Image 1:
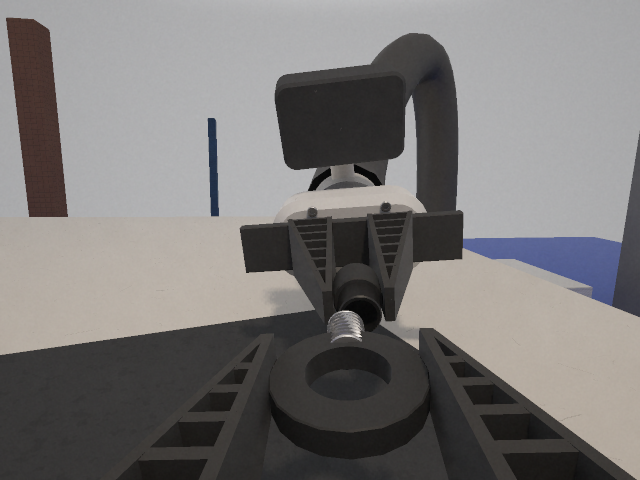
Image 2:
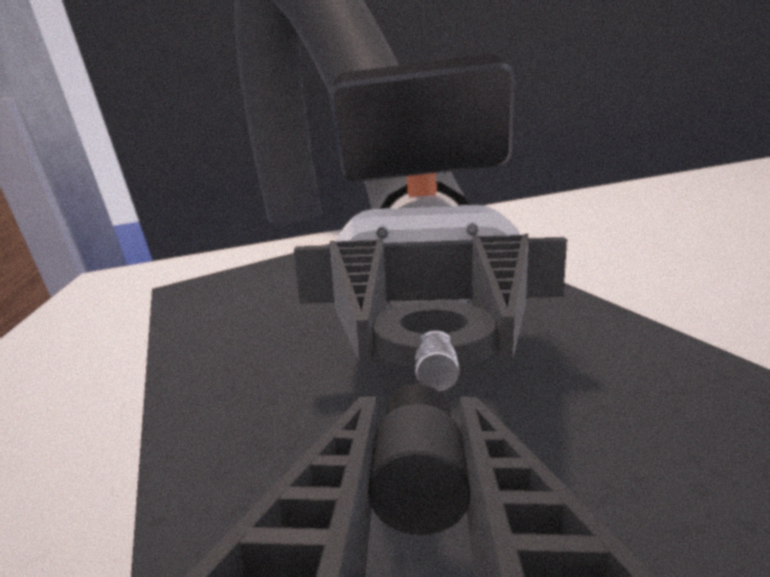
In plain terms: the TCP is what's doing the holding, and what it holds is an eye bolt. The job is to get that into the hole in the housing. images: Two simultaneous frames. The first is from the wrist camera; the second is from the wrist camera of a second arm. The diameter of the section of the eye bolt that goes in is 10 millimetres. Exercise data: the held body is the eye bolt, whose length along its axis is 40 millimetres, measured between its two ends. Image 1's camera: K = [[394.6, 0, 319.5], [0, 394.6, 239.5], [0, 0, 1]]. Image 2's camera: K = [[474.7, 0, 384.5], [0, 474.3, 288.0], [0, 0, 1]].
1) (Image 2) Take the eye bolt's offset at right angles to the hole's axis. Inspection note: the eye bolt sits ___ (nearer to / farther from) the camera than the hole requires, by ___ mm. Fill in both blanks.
Nearer to, 3 mm
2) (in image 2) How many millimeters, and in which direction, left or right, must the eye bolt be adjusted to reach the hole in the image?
5 mm, left
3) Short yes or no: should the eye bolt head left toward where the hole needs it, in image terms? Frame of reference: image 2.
Yes
